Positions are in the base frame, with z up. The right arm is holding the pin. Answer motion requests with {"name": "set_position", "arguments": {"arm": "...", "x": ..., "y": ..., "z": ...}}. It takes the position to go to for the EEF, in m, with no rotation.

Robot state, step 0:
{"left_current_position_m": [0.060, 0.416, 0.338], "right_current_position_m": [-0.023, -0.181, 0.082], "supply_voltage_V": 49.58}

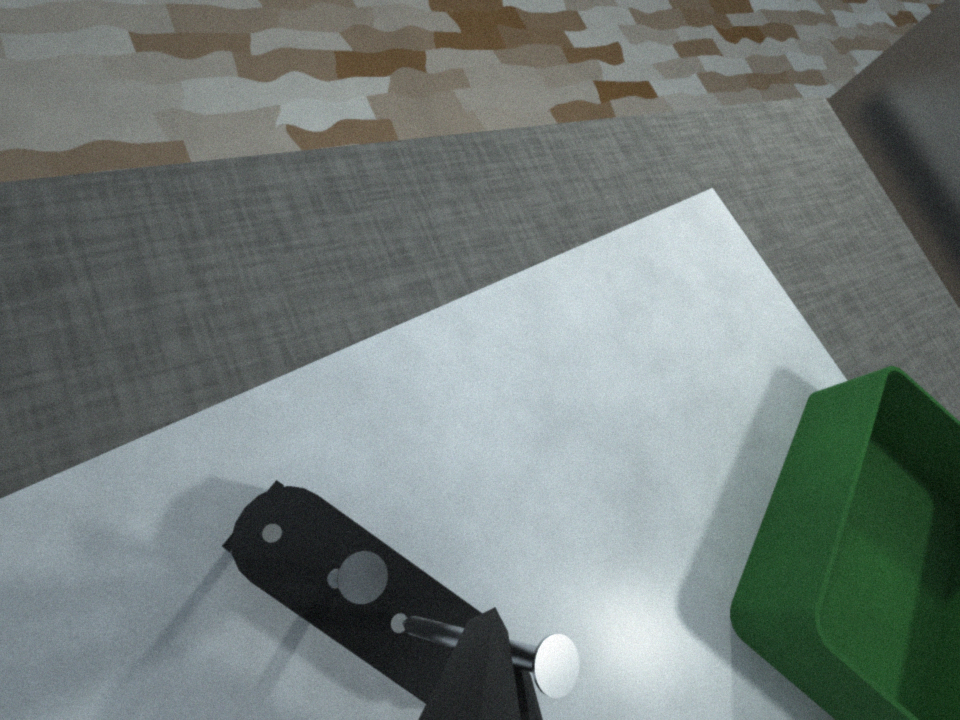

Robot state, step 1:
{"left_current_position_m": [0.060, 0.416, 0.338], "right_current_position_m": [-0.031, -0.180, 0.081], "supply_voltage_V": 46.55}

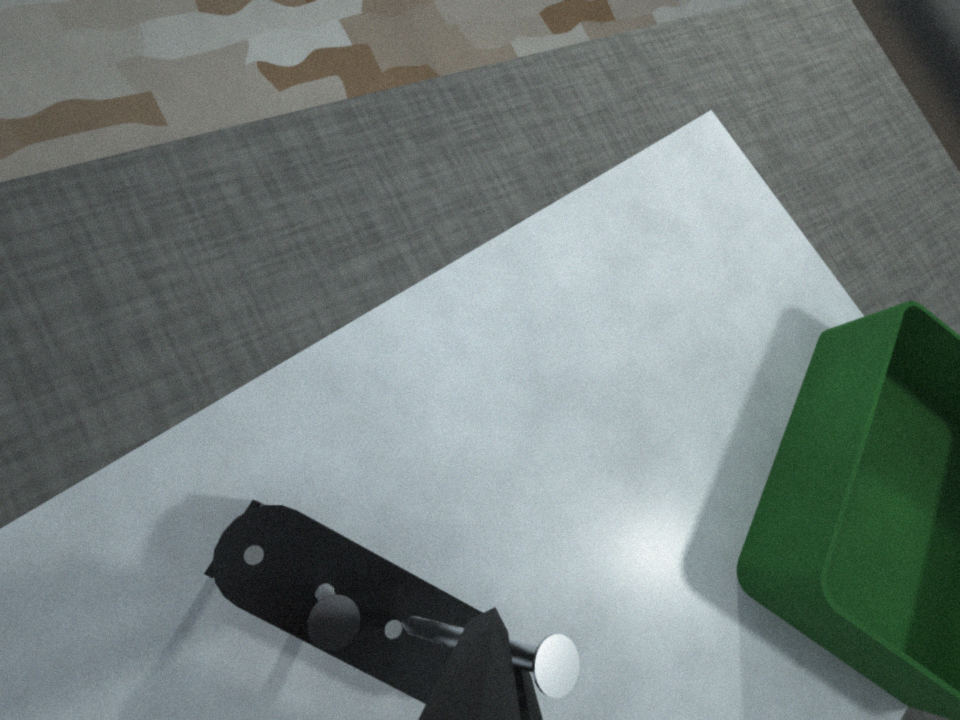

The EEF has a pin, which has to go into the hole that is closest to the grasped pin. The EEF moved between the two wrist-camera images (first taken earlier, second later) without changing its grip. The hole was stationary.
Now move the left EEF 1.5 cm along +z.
{"name": "set_position", "arguments": {"arm": "left", "x": 0.060, "y": 0.416, "z": 0.353}}
